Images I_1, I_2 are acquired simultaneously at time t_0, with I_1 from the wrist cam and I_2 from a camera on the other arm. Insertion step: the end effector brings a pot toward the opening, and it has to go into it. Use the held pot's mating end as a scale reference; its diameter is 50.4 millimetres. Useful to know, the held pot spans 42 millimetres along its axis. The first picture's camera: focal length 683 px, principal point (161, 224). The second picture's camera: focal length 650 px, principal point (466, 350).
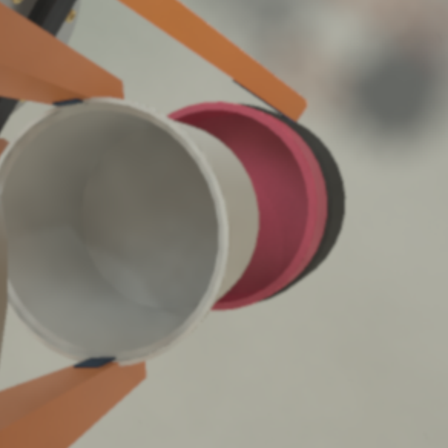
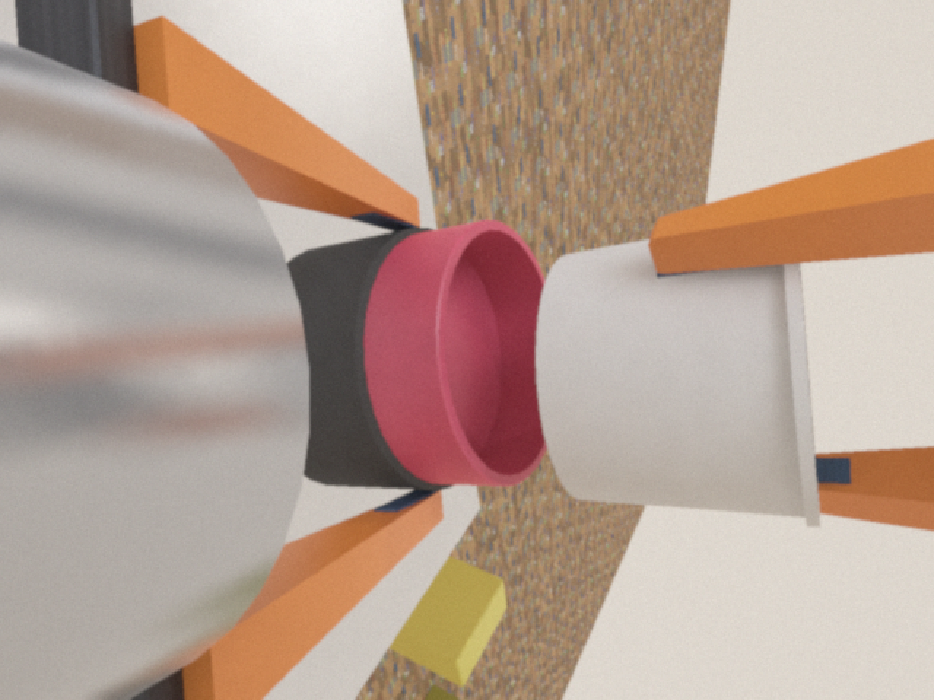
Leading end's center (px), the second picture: (581, 375)
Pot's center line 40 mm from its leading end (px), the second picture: (797, 364)
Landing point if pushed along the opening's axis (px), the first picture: (188, 215)
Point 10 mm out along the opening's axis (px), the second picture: (550, 348)
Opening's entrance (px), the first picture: (211, 207)
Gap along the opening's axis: 18.2 mm
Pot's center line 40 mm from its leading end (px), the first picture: (100, 233)
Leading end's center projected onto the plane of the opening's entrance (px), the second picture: (503, 380)
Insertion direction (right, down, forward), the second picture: [-0.86, 0.07, 0.50]
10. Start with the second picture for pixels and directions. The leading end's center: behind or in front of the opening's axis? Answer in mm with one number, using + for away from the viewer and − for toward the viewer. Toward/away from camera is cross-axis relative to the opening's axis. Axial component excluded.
-4.0
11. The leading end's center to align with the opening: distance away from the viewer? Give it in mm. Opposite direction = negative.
4.0
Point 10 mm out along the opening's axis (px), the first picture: (199, 208)
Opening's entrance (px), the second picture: (510, 351)
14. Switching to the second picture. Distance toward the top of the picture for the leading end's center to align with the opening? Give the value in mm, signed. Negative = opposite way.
6.2
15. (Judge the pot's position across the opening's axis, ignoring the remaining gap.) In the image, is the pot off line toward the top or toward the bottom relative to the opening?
Toward the bottom
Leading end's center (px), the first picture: (164, 218)
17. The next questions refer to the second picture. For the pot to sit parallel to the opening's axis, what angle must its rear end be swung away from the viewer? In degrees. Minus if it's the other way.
-3
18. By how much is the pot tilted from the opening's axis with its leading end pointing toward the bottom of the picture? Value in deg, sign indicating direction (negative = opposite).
0
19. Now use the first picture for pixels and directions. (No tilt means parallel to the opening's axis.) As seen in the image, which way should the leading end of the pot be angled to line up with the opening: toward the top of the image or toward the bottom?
bottom
